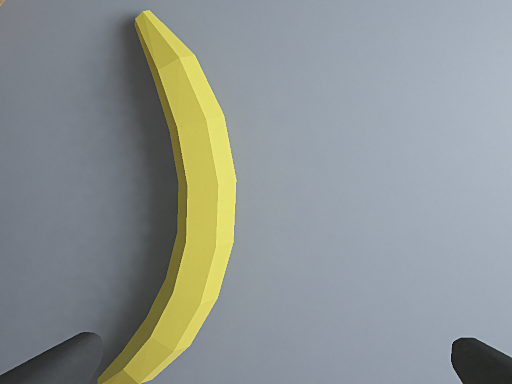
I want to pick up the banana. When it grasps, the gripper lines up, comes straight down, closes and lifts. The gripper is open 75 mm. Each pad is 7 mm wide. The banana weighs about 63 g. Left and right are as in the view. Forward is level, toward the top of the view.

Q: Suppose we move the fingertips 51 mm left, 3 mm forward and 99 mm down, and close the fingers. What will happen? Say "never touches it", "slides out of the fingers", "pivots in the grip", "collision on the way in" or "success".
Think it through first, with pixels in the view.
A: Open fingertips: (82, 220) and (243, 220)
Their height above the table: 9 mm
Way in: clear.
The fingers overlap it by 13 mm from their tips.
Width at the pads: 25 mm
Once gripped, the pads press on it head-on.
Weight: about 63 g
Center of mass: (183, 232), 12 mm horizontally from the middle of where it's gripped
The pads can hold that.
Answer: success
